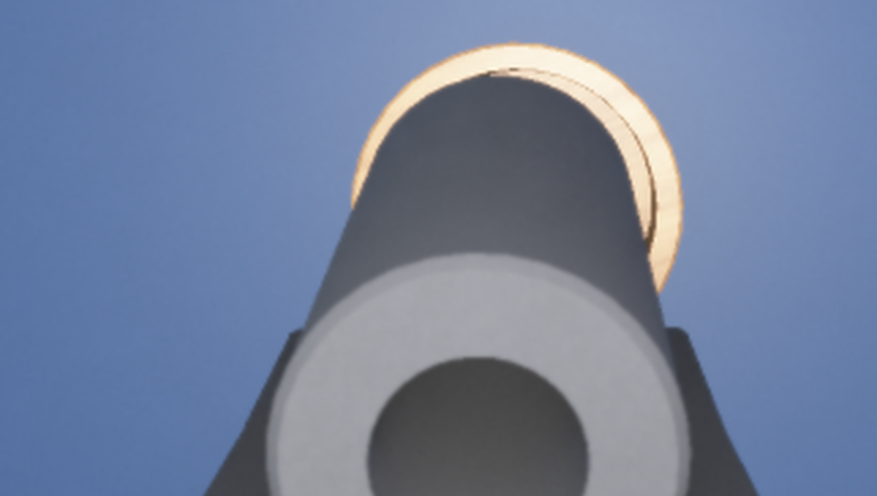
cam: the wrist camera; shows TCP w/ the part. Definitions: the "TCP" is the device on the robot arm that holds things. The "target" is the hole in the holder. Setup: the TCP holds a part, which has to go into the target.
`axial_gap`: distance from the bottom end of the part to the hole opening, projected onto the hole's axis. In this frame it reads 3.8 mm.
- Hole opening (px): (516, 209)
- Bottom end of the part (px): (498, 208)
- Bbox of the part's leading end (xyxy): [363, 75, 633, 337]
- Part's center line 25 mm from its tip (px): (493, 271)
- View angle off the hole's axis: 4°
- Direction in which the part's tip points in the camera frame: [-0.01, -0.18, 0.98]
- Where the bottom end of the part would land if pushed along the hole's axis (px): (500, 206)
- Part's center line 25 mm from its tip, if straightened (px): (488, 224)
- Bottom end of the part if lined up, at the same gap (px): (515, 211)

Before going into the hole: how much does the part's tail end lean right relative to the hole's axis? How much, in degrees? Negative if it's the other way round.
1

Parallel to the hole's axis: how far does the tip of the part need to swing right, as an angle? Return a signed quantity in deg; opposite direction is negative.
1

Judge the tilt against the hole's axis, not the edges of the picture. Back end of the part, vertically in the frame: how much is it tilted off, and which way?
10°, down
